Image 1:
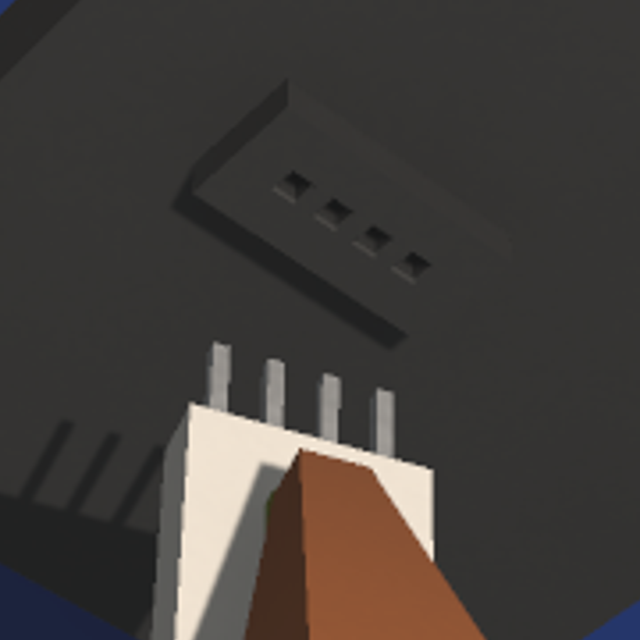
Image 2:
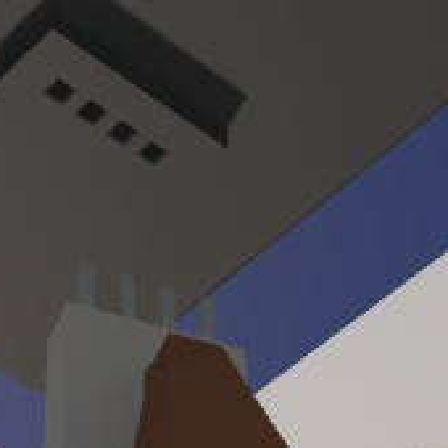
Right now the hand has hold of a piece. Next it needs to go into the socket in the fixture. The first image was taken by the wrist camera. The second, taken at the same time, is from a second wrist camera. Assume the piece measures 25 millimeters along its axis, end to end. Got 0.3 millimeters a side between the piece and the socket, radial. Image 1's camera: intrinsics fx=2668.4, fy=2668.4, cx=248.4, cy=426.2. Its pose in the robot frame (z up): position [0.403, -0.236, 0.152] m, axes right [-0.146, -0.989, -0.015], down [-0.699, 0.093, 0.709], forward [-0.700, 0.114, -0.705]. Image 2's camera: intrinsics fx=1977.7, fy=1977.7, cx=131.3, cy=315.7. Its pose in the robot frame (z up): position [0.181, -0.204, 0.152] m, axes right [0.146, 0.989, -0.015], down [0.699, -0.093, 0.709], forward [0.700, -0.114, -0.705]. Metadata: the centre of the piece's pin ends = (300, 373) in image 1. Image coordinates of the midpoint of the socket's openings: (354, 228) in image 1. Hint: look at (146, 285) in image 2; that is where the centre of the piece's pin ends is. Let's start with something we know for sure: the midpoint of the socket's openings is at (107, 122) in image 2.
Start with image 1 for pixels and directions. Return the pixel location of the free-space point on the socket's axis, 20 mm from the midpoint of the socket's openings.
(358, 446)
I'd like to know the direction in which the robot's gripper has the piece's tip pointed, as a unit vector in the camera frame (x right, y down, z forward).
[0.03, -0.74, 0.67]
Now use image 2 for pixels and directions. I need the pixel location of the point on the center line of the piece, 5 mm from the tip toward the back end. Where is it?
(146, 327)
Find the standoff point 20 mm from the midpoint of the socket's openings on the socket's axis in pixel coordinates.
(101, 283)
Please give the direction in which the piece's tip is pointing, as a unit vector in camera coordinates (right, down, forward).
[0.00, -0.68, 0.73]
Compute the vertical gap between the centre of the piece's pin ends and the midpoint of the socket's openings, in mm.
17
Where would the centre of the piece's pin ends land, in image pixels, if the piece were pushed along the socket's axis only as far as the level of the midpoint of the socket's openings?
(147, 150)
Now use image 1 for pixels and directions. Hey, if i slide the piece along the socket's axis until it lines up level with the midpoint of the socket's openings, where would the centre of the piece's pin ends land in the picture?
(301, 191)
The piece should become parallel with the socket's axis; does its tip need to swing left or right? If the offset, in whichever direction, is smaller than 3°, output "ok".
ok
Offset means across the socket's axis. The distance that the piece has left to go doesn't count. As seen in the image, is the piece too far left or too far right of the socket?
Too far left
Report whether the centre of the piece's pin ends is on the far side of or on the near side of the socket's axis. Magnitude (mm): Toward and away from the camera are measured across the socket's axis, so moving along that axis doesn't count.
3 mm to the near side
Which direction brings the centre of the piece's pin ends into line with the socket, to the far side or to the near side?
far side
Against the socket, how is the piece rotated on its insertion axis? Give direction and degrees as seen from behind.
Anticlockwise 20°
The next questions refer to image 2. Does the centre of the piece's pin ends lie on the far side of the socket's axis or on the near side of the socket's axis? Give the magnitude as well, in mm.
3 mm to the far side
